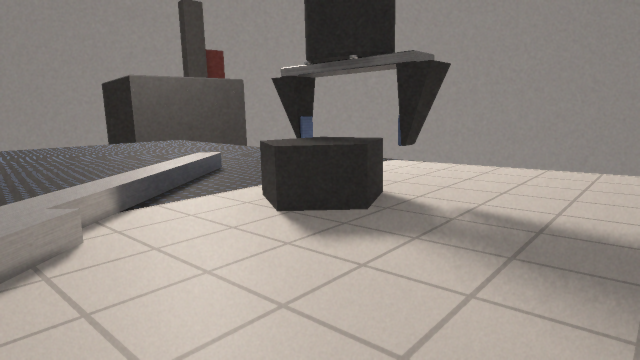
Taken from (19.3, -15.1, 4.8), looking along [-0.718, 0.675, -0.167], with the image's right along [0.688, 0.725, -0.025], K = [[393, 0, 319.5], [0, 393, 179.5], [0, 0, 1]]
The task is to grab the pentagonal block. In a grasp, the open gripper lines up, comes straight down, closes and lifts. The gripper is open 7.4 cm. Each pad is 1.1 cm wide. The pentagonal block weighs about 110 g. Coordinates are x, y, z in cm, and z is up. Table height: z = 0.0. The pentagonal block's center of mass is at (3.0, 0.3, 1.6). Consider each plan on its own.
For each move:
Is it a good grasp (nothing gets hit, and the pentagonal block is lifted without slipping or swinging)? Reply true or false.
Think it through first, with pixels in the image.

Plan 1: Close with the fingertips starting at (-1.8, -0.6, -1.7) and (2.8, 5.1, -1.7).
Open fingertips: (261, 214) and (371, 210)
Their height above the table: -1.7 cm
Way in: a finger hits the table at (257, 191).
Answer: false

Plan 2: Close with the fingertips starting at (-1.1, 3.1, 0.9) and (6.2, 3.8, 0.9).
Open fingertips: (309, 169) and (403, 179)
Their height above the table: 0.9 cm
Way in: clear.
The fingers overlap it by 2.4 cm from their tips.
Width at the pads: 4.8 cm
Once gripped, the pads press on it about 20° from head-on.
Weight: about 110 g
Center of mass: (321, 169), 3.1 cm horizontally from the middle of where it's gripped
The pads can hold that.
Answer: true

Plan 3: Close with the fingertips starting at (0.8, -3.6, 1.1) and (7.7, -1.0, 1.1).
Open fingertips: (241, 183) and (369, 192)
Their height above the table: 1.1 cm
Way in: clear.
The fingers overlap it by 2.2 cm from their tips.
They meet a corner or a slope.
That's too steep for friction to hold.
Answer: false

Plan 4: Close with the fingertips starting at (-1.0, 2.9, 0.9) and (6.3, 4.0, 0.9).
Open fingertips: (308, 170) and (406, 178)
Their height above the table: 0.9 cm
Way in: clear.
The fingers overlap it by 2.4 cm from their tips.
Width at the pads: 4.8 cm
Once gripped, the pads press on it about 20° from head-on.
Weight: about 110 g
Center of mass: (321, 169), 3.1 cm horizontally from the middle of where it's gripped
The pads can hold that.
Answer: true

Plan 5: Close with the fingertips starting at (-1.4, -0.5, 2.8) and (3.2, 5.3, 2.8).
Open fingertips: (263, 146) and (378, 143)
Their height above the table: 2.8 cm
Way in: clear.
The fingers overlap it by 0.5 cm from their tips.
They meet a corner or a slope.
That's too steep for friction to hold.
Answer: false
